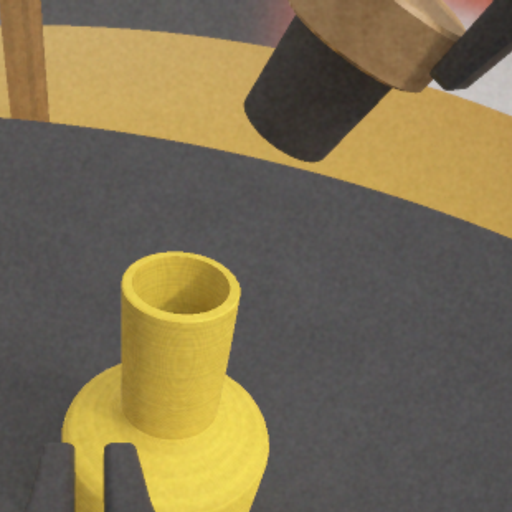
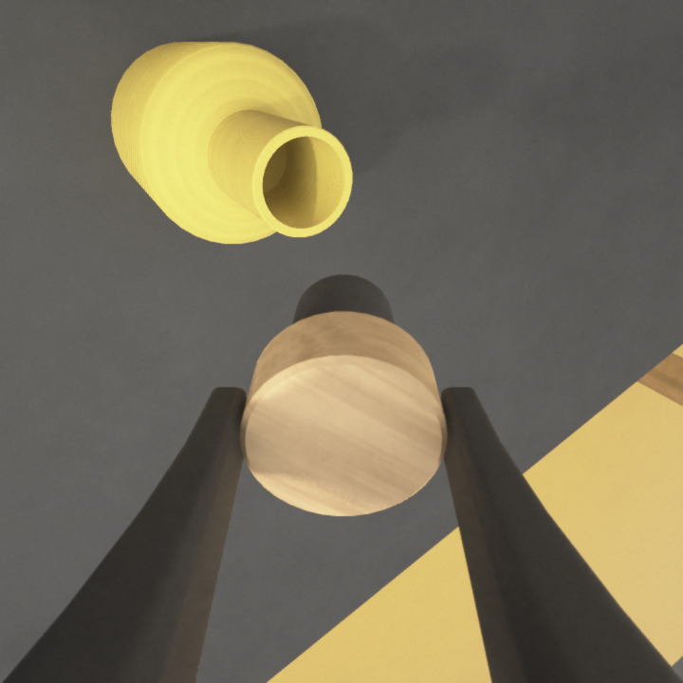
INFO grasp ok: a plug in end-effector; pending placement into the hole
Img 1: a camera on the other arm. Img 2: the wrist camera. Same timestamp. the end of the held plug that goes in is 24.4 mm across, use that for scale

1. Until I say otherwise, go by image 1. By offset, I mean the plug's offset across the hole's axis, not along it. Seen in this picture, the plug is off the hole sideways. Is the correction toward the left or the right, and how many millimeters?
Toward the left, 20.7 mm
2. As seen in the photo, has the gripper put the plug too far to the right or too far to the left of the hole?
It has put it too far to the right.
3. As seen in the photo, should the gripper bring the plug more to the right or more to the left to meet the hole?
It should bring it more to the left.
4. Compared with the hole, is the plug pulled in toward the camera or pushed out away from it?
Pushed out
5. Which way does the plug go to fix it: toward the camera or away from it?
Toward the camera, 11.7 mm.
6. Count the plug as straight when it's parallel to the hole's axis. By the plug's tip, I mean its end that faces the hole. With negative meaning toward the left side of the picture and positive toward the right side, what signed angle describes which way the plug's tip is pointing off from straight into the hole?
-23°
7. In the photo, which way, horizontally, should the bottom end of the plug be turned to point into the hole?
Right
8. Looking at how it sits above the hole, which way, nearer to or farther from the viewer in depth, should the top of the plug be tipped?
Away from the viewer
